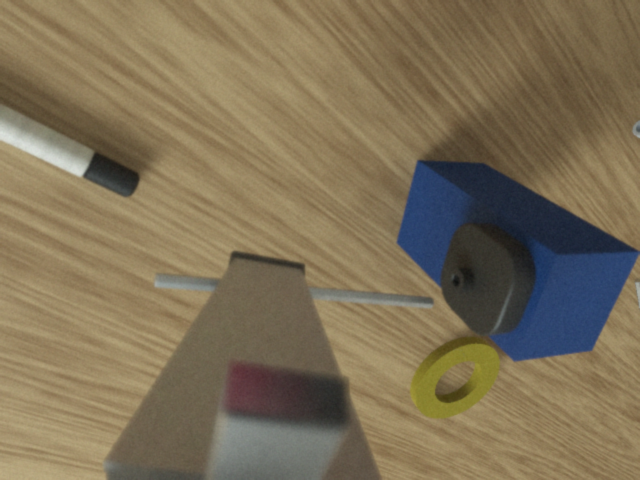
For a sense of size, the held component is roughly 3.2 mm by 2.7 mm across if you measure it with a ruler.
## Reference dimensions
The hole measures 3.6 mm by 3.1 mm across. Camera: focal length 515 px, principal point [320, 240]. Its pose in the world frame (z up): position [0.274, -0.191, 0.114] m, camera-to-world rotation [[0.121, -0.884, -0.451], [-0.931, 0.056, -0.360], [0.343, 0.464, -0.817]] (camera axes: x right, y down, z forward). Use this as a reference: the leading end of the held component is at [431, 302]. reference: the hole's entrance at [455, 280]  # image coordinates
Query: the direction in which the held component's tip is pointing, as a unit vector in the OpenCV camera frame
[0.89, 0.12, 0.45]
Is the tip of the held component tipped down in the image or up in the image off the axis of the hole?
down
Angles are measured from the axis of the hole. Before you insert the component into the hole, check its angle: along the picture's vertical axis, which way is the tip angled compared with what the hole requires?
Down
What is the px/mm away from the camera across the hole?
2.2
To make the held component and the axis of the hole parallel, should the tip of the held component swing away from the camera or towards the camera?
towards
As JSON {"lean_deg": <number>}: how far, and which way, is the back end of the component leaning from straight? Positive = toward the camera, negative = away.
{"lean_deg": 6}
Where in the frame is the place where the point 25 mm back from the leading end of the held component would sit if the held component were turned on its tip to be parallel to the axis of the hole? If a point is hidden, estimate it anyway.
[350, 309]
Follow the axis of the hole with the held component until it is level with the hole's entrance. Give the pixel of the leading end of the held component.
[448, 301]
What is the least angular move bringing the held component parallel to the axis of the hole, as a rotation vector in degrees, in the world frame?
[0, 0, 9]
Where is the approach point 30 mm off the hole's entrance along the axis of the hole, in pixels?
[358, 286]
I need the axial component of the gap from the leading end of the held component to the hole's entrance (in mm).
5.7
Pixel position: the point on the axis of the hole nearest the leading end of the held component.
[438, 281]
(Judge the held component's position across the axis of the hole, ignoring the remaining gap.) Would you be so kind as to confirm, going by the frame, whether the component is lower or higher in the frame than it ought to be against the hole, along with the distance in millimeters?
Lower, 5.6 mm
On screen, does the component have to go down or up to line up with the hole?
Up
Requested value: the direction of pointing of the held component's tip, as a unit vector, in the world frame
[-0.20, -0.98, -0.01]
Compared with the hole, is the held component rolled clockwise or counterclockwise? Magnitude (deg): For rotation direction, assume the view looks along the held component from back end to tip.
Can't tell exactly from this view: somewhere between 41° clockwise and 8° clockwise. I'd look again from closer, or from another side.
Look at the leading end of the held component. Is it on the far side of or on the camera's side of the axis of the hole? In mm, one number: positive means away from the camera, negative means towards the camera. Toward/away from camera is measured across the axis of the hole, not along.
4.4
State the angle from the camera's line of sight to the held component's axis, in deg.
51
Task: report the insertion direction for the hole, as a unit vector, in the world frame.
[-0.04, -1.00, 0.00]
